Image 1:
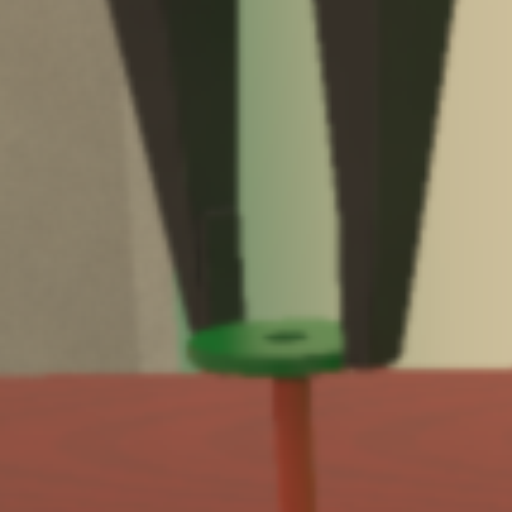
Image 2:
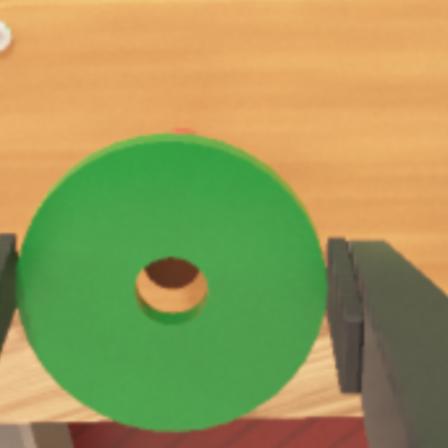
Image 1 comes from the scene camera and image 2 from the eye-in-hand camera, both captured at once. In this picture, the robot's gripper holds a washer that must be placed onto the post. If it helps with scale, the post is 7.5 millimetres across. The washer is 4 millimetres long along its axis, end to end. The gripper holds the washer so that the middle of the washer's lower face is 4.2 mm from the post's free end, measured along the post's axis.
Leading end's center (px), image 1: (287, 357)
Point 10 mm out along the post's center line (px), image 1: (287, 328)
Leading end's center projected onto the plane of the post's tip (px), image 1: (288, 378)
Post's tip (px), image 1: (290, 377)
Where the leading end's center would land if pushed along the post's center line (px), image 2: (173, 267)
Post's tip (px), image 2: (172, 262)
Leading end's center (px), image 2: (172, 279)

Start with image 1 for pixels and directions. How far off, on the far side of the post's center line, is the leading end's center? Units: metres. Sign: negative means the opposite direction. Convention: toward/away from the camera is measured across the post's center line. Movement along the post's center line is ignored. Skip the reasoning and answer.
-0.0006

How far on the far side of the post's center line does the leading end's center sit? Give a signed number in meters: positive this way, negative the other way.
-0.0006

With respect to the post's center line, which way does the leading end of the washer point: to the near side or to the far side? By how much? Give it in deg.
0.0°
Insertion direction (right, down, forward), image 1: [0.01, 0.96, 0.26]
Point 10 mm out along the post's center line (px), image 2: (169, 290)
